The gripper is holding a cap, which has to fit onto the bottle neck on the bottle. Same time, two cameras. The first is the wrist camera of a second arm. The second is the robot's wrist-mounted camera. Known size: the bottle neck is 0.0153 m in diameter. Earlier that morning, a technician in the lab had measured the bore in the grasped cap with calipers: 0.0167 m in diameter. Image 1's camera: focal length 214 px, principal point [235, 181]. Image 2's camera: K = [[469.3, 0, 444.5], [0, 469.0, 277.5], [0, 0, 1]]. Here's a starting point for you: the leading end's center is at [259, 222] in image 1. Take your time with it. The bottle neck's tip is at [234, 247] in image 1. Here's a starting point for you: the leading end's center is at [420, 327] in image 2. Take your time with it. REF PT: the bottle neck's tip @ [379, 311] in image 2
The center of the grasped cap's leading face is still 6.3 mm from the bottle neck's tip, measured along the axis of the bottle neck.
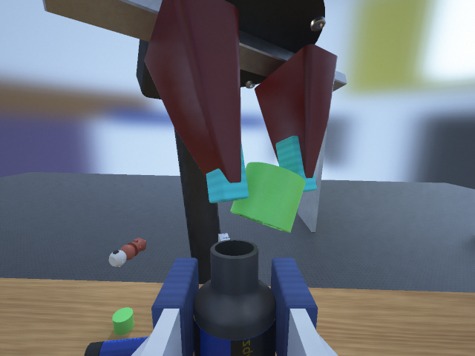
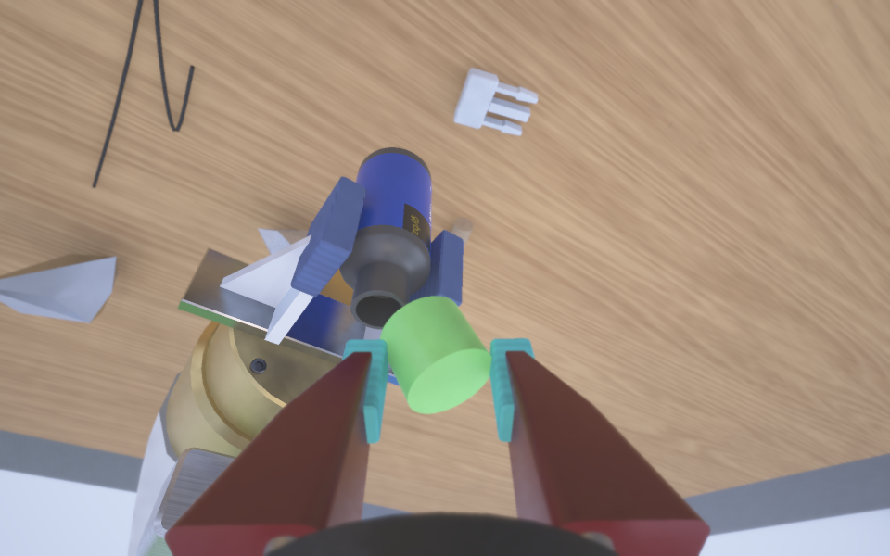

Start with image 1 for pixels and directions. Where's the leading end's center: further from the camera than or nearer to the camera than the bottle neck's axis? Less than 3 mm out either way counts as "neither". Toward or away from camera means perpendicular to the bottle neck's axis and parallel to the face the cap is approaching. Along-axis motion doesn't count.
Further
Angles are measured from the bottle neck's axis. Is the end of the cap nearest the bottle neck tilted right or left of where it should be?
left
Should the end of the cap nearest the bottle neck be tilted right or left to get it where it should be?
right
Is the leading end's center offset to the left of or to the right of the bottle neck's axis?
Right
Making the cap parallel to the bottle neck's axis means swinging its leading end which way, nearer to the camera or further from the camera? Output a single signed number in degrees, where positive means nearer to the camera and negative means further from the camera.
-16
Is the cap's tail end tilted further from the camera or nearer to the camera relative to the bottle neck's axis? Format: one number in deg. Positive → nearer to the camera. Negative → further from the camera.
-16
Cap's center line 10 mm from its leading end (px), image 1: [268, 195]
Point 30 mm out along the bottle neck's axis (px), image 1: [234, 152]
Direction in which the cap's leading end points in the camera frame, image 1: [-0.34, 0.93, -0.16]
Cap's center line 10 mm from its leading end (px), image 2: [437, 356]
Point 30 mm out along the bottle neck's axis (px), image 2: [367, 414]
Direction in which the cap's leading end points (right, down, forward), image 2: [-0.43, -0.62, 0.65]
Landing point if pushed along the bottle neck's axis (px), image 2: [421, 309]
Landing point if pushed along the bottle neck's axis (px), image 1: [259, 239]
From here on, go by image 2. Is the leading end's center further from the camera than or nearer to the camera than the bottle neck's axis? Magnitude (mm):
2 mm nearer
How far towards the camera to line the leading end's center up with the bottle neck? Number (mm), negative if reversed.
-2
